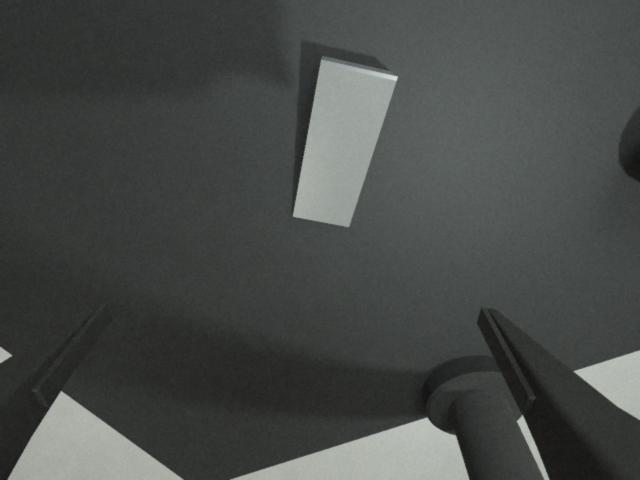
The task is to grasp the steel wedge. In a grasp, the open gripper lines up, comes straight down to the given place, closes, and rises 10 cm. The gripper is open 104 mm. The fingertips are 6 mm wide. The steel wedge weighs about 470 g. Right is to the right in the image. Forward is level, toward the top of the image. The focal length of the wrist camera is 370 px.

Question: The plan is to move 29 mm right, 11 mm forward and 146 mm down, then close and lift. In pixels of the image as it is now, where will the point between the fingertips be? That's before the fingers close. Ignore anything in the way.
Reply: (360, 137)

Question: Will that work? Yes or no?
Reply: Yes

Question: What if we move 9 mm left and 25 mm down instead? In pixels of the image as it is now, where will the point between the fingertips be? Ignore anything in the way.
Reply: (271, 262)

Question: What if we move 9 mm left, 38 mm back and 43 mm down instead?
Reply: (283, 314)

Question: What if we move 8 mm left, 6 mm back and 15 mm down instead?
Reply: (273, 293)

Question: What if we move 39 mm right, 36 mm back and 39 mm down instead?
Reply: (396, 318)

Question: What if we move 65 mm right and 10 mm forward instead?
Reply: (533, 288)

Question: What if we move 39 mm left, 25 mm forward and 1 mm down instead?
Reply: (133, 234)

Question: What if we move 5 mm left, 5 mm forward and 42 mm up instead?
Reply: (241, 446)
